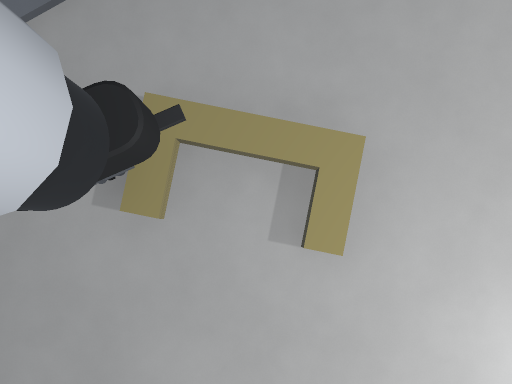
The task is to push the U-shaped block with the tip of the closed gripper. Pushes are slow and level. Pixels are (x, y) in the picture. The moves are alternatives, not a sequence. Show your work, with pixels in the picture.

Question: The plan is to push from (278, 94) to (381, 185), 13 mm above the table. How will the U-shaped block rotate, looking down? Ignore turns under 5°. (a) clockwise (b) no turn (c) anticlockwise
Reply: Center of mass: (246, 160)
Looking along the push, its line passes 47 mm left of the center of mass.
Pushing on the left turns it clockwise.
Answer: a

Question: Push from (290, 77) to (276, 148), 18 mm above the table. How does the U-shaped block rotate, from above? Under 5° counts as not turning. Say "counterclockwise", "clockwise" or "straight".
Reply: Center of mass: (246, 160)
Looking along the push, its line passes 18 mm left of the center of mass.
Pushing on the left turns it clockwise.
Answer: clockwise
